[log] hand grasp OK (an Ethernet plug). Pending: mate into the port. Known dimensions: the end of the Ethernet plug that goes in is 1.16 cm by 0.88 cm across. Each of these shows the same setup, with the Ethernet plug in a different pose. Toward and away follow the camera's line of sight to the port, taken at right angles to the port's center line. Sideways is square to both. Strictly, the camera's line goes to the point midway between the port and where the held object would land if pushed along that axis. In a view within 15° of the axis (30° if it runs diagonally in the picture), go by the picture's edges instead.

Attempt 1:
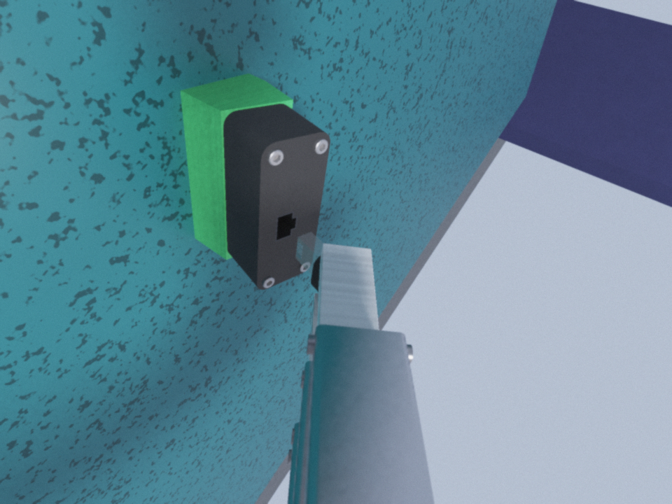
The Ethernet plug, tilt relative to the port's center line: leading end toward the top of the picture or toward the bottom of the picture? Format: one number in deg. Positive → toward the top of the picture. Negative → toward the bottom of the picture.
0
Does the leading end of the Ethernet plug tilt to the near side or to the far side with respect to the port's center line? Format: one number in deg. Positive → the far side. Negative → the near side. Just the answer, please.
0
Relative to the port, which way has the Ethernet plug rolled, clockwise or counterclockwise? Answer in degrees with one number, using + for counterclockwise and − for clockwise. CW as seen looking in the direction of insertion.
0
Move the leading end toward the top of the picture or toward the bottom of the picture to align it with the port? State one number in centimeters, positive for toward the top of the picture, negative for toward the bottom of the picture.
0.0
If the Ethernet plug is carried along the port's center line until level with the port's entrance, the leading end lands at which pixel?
x=284, y=226
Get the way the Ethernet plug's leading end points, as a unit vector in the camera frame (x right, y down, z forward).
[-0.63, -0.58, 0.52]

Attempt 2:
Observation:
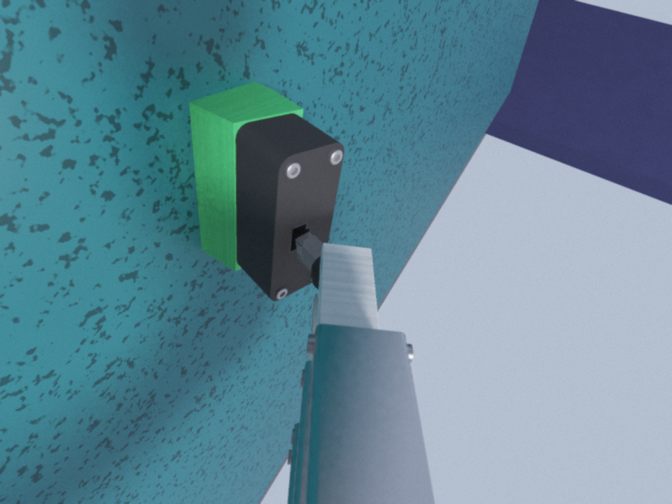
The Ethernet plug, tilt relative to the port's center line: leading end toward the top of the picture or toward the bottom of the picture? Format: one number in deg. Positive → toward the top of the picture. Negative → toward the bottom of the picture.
+2
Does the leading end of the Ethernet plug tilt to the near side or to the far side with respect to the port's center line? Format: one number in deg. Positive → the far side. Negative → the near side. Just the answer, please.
+2
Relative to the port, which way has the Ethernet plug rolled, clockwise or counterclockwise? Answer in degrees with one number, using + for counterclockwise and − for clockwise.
+13
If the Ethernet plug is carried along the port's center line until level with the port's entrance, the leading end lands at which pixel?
x=294, y=237
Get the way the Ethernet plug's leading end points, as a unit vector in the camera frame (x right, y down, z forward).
[-0.63, -0.58, 0.52]

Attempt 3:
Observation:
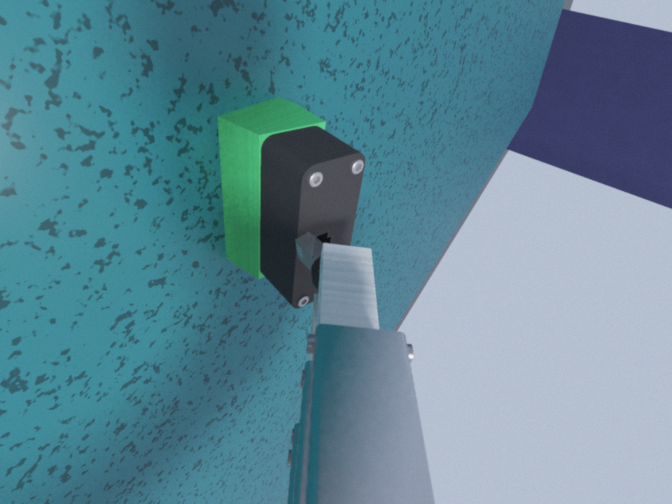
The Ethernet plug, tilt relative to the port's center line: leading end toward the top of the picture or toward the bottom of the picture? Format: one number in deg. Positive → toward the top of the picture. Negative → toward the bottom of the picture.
+2
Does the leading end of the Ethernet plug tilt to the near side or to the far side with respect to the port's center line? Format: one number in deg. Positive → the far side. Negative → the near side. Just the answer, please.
-2
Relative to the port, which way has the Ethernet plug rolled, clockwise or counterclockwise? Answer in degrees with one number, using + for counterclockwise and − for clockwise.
+13
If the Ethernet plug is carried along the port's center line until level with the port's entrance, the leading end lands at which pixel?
x=302, y=243
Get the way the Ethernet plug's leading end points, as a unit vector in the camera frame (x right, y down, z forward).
[-0.63, -0.58, 0.52]

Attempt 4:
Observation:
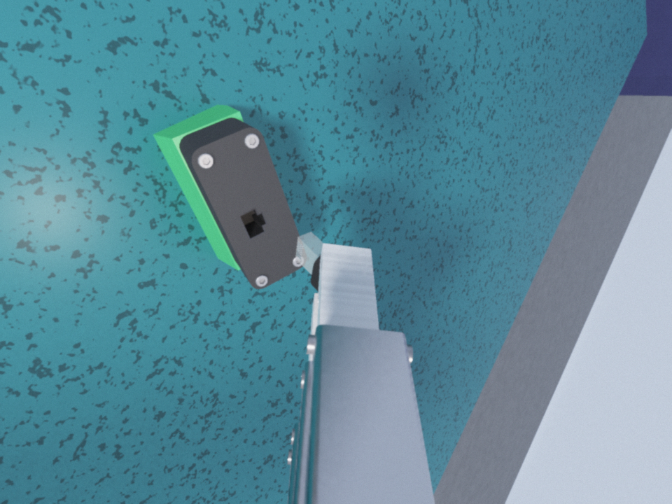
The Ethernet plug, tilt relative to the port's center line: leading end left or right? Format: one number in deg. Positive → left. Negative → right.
+12
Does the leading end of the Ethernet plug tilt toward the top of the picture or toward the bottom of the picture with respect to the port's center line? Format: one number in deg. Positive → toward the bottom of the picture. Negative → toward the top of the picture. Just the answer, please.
-16
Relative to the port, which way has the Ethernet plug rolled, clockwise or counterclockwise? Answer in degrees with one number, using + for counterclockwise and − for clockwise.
-16
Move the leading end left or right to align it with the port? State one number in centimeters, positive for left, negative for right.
+1.1
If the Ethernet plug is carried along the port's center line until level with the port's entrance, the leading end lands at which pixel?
x=274, y=218
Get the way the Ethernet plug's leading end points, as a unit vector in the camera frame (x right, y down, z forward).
[-0.63, -0.58, 0.52]

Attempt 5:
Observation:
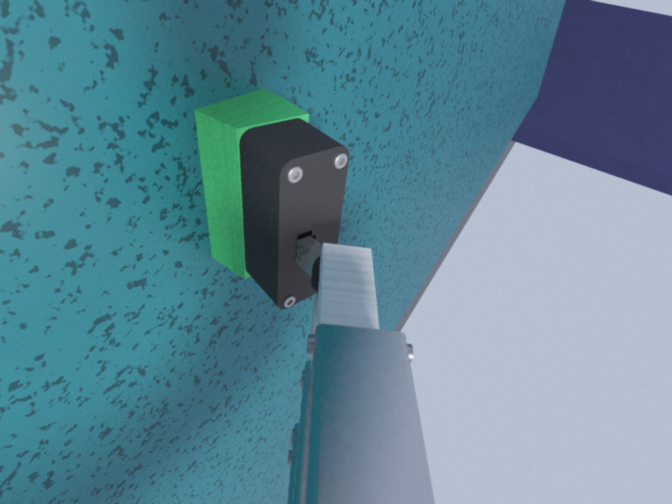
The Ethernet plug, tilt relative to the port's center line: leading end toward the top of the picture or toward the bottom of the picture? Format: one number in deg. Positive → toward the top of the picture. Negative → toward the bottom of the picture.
-2
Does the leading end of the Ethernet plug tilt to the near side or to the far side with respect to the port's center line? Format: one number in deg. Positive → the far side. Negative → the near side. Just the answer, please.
+2
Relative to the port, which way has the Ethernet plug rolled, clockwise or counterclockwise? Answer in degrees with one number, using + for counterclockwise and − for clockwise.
-1
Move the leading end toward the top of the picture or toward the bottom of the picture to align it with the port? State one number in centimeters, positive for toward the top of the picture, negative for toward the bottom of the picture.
+0.2
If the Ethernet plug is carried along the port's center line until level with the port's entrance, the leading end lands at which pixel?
x=301, y=248
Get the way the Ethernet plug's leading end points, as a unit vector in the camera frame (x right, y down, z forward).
[-0.63, -0.51, 0.58]

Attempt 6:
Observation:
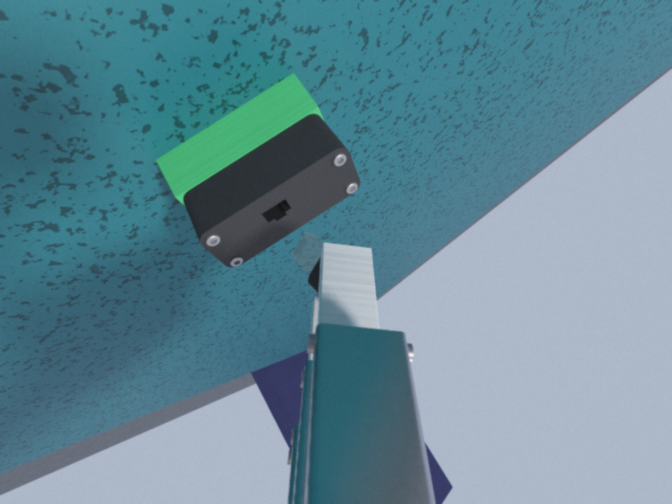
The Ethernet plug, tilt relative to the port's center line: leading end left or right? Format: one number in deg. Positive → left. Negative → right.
+12
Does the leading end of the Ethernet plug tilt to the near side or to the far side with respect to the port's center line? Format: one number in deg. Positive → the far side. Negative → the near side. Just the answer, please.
+1
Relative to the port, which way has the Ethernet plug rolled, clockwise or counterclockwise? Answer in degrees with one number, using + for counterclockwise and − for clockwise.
+28
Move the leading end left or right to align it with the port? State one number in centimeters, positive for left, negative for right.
+0.2
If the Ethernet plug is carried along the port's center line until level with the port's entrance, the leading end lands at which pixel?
x=279, y=205
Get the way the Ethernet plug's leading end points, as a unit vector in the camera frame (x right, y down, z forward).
[-0.63, -0.58, 0.52]

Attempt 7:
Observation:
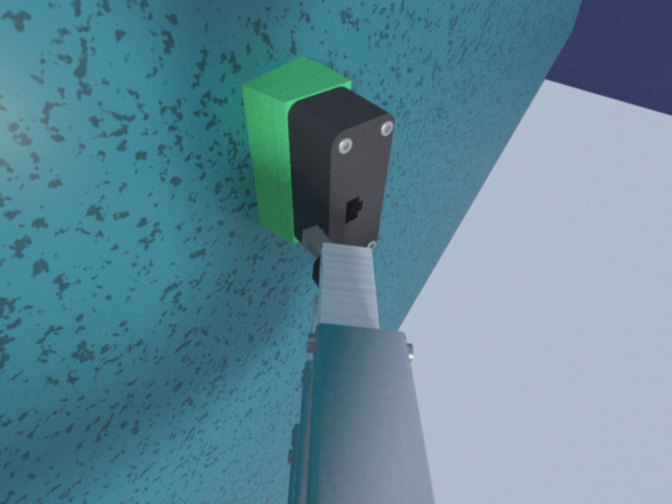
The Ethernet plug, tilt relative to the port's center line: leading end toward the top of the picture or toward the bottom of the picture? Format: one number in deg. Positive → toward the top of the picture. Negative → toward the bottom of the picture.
+10
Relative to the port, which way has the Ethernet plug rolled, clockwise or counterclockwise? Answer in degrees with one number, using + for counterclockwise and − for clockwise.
-1
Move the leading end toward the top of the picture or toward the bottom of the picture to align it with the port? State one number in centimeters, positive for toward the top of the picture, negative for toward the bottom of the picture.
+2.0
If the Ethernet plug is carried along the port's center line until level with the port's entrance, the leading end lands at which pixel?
x=307, y=235
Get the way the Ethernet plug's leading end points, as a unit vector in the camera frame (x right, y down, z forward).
[-0.52, -0.71, 0.48]

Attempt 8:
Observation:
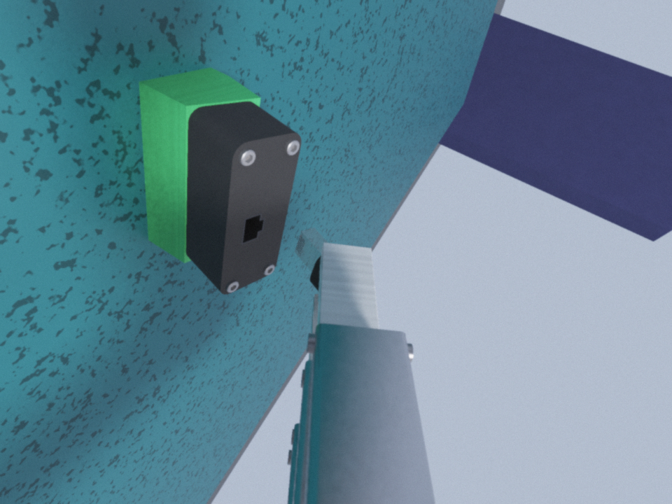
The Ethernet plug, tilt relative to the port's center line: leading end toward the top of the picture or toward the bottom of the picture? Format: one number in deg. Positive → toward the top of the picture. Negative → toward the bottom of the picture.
+7
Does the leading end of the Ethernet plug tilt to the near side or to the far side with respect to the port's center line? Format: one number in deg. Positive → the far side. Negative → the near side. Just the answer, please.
+1
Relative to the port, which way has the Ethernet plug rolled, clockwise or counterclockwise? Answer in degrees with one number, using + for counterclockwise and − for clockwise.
-1
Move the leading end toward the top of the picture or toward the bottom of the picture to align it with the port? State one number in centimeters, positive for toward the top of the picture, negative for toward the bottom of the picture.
-1.1
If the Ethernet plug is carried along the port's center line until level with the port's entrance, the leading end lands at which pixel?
x=274, y=213
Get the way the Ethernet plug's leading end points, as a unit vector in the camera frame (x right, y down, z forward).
[-0.60, -0.66, 0.44]
